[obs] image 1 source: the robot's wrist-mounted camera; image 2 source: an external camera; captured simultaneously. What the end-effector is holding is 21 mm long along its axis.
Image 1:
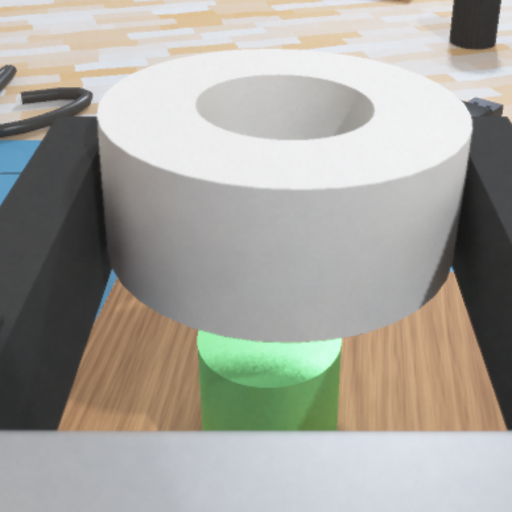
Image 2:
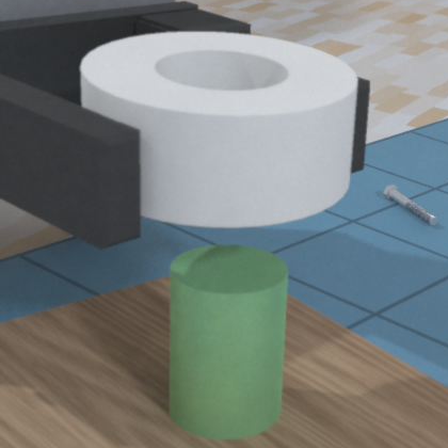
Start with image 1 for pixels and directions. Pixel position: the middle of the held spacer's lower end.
x=280, y=235

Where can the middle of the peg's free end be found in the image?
x=269, y=335

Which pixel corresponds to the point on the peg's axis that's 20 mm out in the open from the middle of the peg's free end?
x=269, y=232

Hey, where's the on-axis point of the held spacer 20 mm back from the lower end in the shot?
x=284, y=110

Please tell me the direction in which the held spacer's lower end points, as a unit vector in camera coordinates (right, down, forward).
[-0.03, 0.91, 0.42]

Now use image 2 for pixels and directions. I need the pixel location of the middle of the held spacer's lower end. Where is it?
x=220, y=173

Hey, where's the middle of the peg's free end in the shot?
x=229, y=268

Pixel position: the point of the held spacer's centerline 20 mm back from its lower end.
x=222, y=74

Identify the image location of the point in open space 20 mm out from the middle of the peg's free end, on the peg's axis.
x=232, y=176

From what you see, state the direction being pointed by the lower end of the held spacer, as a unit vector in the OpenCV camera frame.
[-0.10, 0.89, 0.44]

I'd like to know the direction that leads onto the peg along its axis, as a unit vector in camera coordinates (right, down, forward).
[-0.10, 0.91, 0.41]

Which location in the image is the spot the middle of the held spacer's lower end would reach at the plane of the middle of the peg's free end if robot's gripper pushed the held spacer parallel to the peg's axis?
x=217, y=267

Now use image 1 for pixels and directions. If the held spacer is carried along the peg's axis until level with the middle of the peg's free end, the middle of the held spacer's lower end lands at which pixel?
x=280, y=342

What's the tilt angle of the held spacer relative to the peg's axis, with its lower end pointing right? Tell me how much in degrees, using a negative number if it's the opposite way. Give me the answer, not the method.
-1

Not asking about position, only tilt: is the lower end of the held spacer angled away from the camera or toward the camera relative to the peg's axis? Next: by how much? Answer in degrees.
Toward, 2°

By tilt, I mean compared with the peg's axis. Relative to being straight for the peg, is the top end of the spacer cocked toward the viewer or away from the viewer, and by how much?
Away from the viewer, 2°

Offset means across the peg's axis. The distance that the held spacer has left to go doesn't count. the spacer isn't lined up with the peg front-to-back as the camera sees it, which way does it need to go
back, away from the camera
